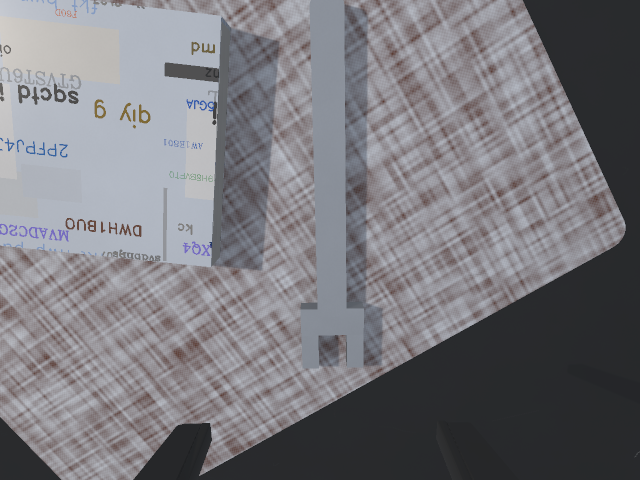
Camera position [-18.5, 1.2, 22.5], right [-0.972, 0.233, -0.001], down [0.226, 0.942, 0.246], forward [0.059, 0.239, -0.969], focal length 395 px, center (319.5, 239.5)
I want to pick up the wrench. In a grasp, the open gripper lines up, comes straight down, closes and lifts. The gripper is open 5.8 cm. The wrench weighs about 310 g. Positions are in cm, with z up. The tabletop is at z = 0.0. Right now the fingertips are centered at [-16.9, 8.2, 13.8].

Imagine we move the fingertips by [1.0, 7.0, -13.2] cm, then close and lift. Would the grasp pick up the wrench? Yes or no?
No

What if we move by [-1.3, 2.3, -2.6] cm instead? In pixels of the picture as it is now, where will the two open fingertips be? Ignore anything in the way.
[289, 423] and [462, 422]
